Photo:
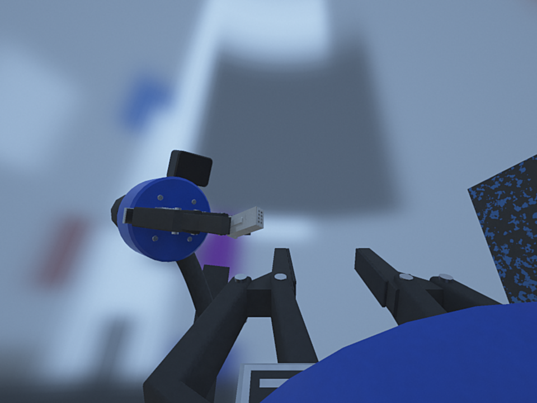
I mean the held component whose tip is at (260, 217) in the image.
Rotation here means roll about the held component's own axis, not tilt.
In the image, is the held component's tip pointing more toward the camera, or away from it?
Toward
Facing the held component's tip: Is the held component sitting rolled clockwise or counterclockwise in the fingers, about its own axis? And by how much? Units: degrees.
Clockwise, 14 deg
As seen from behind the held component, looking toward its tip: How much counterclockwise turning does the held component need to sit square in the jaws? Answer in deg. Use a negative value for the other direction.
-14
